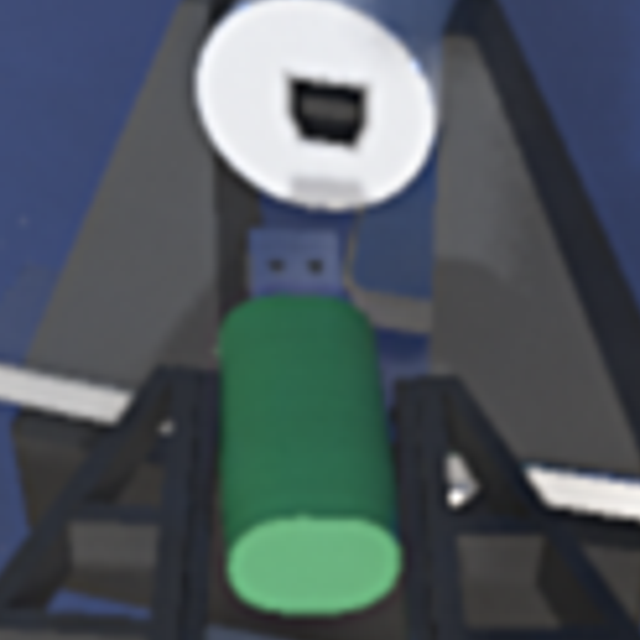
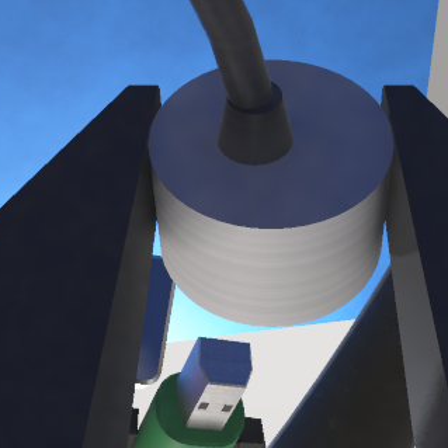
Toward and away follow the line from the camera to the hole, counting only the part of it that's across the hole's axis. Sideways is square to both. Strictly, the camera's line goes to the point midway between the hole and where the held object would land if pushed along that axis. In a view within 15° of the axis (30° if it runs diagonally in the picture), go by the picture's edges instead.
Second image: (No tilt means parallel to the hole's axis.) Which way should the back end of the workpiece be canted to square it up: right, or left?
It should be canted right.
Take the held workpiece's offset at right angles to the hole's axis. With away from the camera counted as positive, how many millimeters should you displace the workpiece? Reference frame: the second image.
-1.8 mm
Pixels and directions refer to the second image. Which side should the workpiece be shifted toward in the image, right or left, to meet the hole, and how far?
Right, 4.5 mm
